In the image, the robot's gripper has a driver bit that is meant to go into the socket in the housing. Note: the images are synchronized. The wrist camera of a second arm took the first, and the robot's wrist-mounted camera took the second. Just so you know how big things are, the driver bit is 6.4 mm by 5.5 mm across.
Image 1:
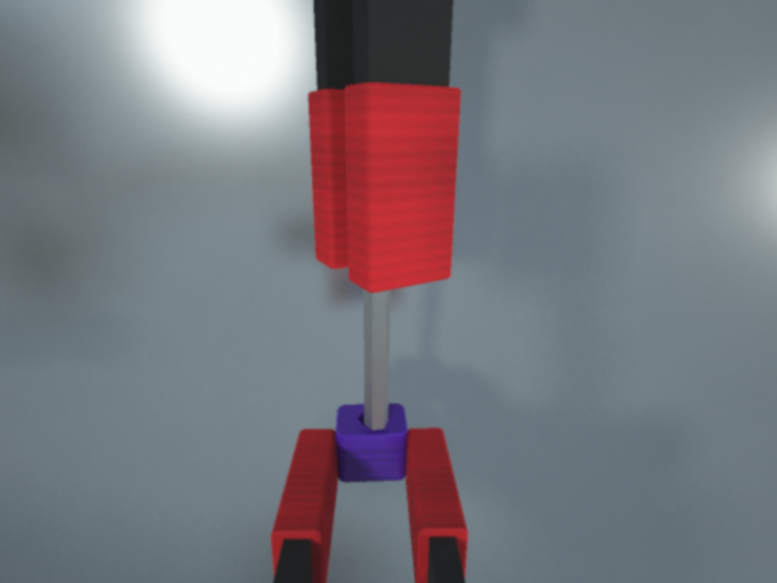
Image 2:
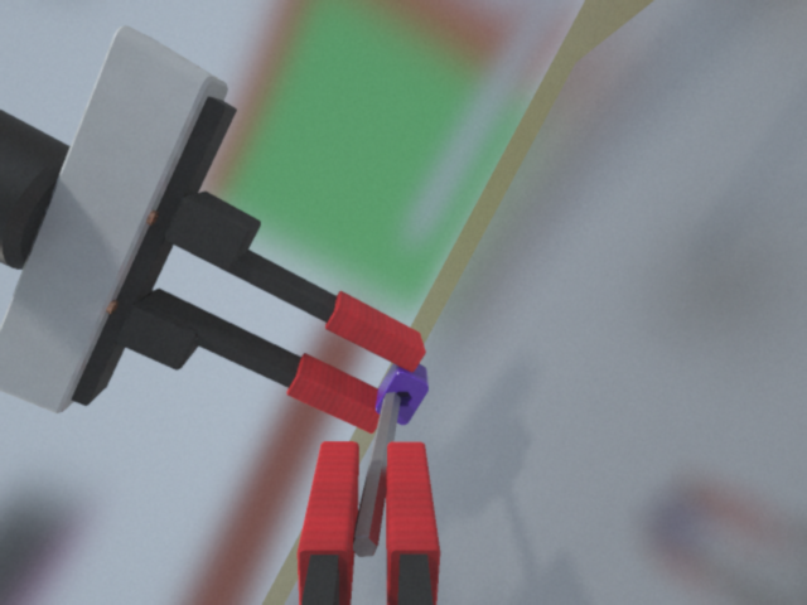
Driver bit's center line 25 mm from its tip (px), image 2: (385, 434)
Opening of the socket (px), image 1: (370, 417)
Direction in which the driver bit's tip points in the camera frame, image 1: [-0.02, 0.90, 0.44]

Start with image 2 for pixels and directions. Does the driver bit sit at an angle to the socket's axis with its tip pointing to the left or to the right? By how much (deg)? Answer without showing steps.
3 degrees right

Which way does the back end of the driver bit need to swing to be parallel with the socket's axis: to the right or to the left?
Right

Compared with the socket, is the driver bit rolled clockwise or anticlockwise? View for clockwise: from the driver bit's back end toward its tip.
Anticlockwise

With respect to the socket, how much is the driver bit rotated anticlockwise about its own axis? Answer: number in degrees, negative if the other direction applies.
8
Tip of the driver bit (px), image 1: (376, 423)

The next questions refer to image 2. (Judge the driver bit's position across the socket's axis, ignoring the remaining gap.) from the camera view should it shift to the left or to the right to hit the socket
to the right

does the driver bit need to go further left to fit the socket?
no
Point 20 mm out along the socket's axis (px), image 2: (402, 427)
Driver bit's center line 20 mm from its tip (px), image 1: (376, 361)
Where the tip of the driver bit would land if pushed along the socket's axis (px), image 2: (392, 397)

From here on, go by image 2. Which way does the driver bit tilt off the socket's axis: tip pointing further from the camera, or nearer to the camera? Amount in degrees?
1 degree further
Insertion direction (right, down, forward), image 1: [-0.01, 0.92, 0.39]
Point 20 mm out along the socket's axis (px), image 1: (370, 355)

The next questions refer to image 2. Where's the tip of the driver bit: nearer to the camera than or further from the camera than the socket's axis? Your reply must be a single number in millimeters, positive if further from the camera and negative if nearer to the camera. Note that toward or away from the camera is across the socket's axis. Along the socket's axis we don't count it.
0
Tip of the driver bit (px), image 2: (392, 399)
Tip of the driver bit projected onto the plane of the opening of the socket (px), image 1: (376, 426)
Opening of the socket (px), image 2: (402, 398)

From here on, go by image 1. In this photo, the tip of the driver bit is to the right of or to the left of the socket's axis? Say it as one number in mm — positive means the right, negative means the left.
2

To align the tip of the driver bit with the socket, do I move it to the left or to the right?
Left
